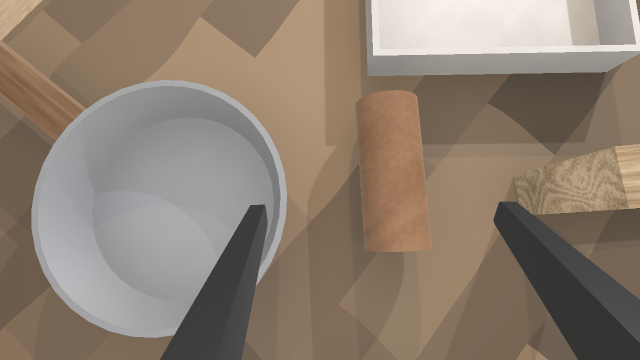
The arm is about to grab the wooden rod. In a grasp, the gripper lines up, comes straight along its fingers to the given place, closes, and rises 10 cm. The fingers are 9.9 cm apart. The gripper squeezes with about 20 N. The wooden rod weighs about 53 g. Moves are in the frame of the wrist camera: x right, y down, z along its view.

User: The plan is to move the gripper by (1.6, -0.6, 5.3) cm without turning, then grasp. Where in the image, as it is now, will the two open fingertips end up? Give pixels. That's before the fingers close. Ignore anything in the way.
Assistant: (307, 194) and (473, 192)

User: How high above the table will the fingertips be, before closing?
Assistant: 1.0 cm

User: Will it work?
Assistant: Yes
